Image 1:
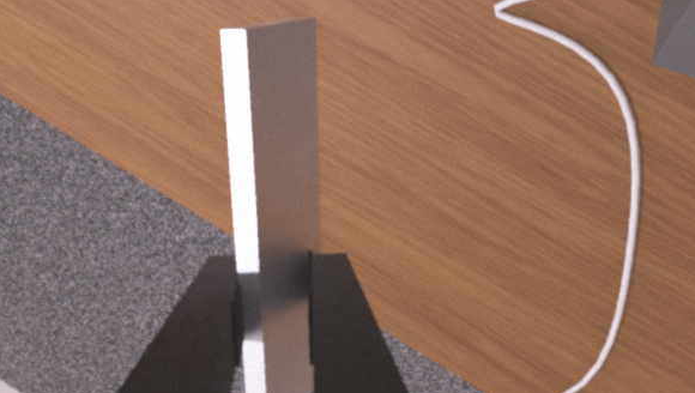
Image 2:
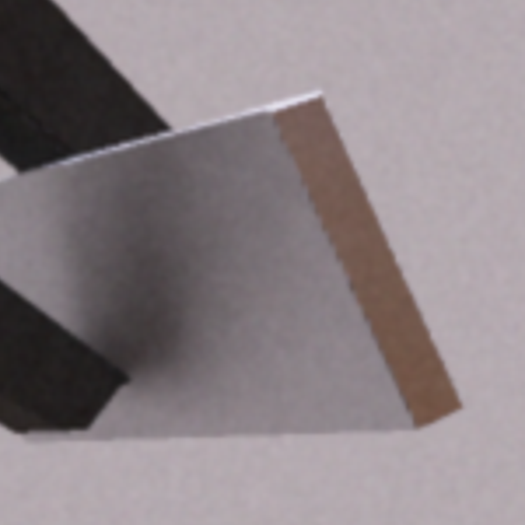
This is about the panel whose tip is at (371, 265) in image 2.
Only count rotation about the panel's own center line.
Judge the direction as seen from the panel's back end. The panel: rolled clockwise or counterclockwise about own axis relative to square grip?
counterclockwise
